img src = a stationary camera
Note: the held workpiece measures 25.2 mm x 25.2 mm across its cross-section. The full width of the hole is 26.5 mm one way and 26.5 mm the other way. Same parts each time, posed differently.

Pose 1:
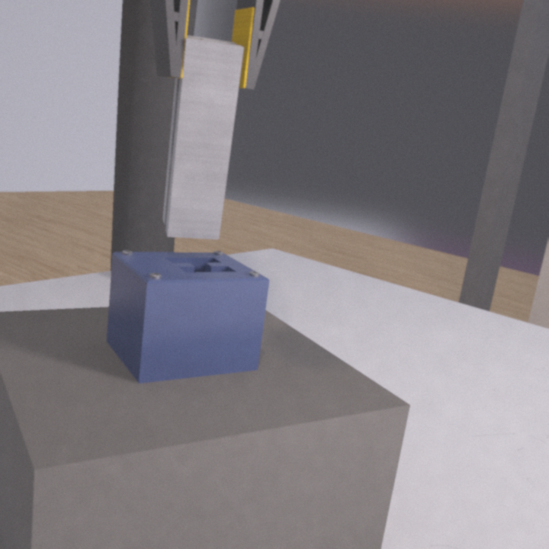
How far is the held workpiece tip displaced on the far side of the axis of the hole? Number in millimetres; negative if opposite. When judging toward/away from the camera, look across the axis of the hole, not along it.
17.2
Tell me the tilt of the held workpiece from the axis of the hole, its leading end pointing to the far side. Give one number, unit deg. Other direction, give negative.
9
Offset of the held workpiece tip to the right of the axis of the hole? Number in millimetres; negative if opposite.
-6.8
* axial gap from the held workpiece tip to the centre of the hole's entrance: 13.6 mm

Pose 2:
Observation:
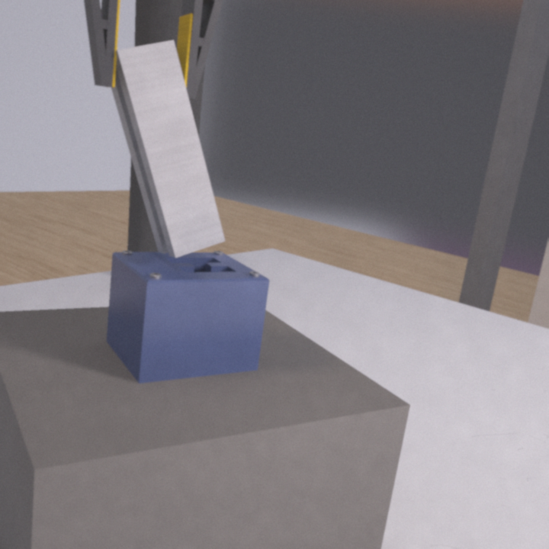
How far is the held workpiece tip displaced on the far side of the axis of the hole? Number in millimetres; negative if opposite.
-2.9
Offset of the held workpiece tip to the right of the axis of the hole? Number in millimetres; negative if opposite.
-5.3
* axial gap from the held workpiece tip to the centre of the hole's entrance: 9.1 mm

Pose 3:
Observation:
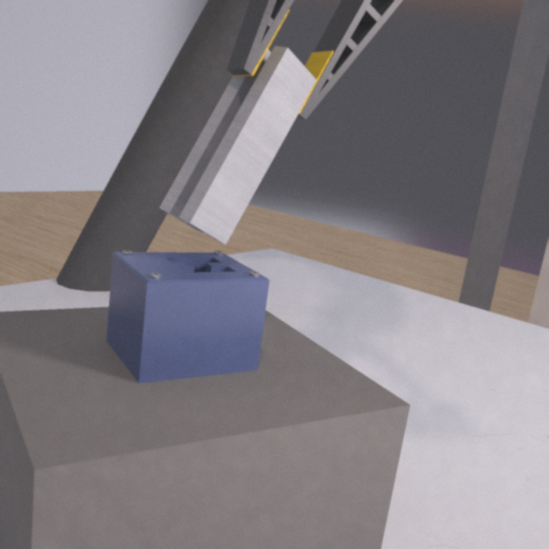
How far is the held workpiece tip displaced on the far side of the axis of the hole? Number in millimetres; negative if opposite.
-2.8
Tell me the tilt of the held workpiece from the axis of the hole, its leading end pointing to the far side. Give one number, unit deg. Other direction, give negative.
-14
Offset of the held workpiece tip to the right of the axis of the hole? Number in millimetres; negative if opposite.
-5.6
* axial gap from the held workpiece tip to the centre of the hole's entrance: 18.9 mm
